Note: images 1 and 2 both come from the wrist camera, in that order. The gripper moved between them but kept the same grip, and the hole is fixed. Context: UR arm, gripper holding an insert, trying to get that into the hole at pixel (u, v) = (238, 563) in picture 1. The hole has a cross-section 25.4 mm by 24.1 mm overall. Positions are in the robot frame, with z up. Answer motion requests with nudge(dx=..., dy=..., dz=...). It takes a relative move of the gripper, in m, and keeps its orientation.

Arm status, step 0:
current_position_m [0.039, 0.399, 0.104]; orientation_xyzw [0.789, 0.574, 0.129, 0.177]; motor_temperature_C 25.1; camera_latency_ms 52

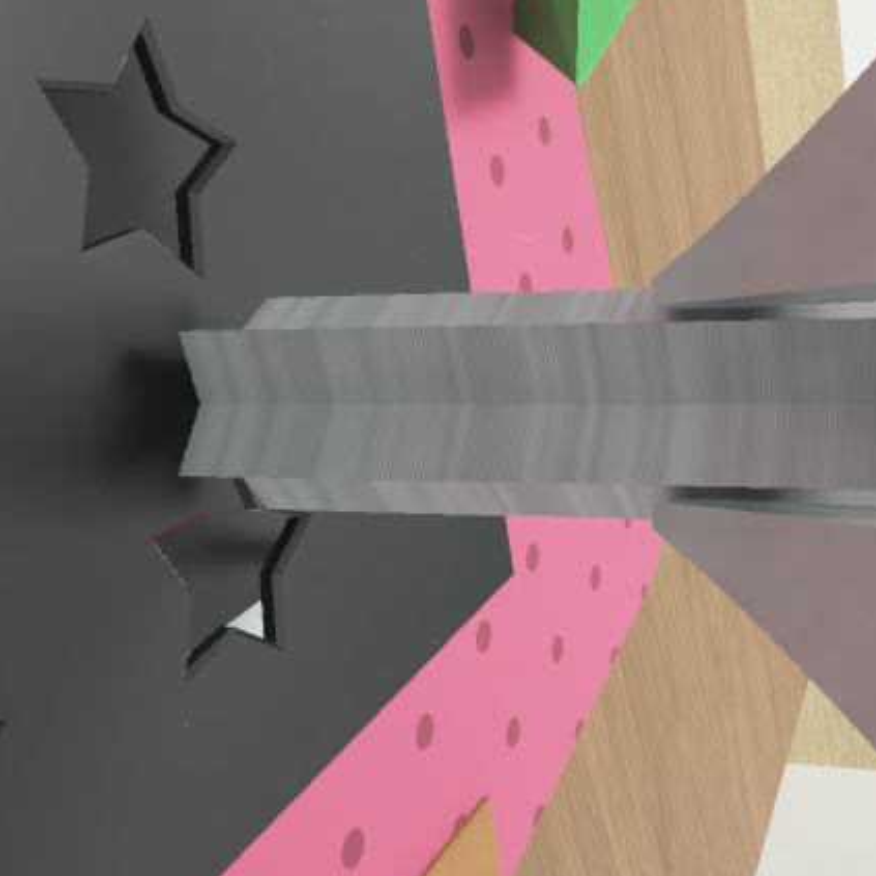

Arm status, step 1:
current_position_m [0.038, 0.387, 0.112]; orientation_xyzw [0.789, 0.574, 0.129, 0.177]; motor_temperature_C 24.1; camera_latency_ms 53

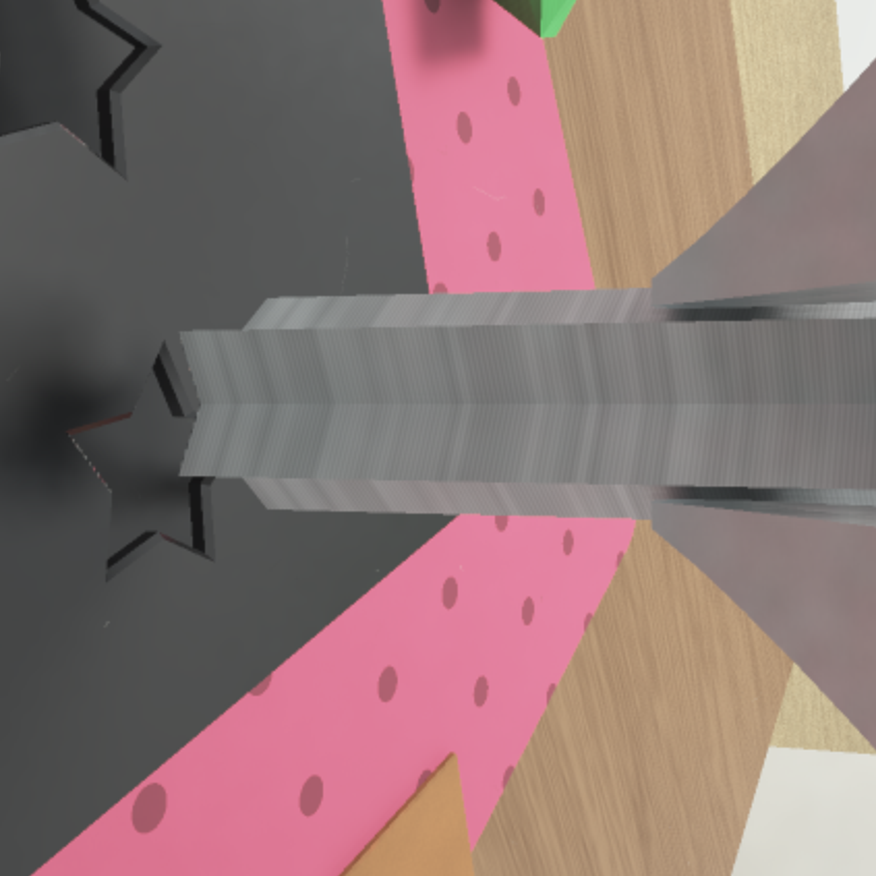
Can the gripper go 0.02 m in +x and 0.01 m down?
nudge(dx=0.020, dy=0.000, dz=-0.010)
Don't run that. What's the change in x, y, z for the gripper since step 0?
[-0.001, -0.012, 0.008]
